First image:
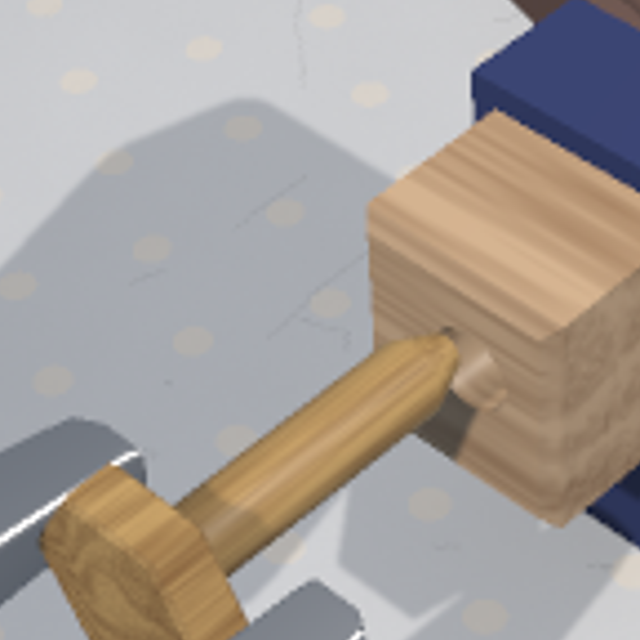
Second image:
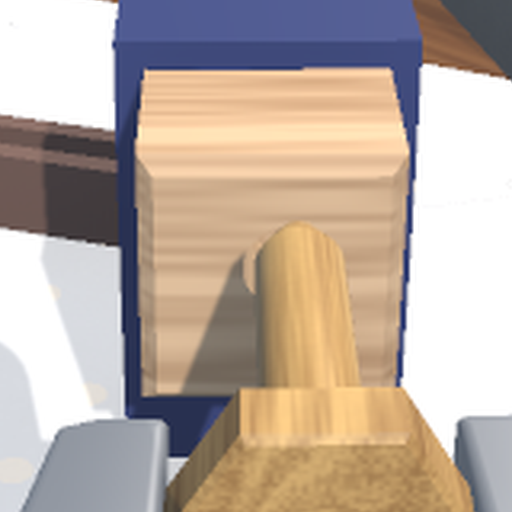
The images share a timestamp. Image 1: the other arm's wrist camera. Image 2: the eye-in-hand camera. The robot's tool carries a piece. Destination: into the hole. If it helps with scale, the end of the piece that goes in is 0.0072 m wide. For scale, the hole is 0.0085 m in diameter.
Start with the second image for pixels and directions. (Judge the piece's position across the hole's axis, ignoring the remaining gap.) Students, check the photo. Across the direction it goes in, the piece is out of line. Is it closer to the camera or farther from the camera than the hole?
Closer
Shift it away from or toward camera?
Away
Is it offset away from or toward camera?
Toward
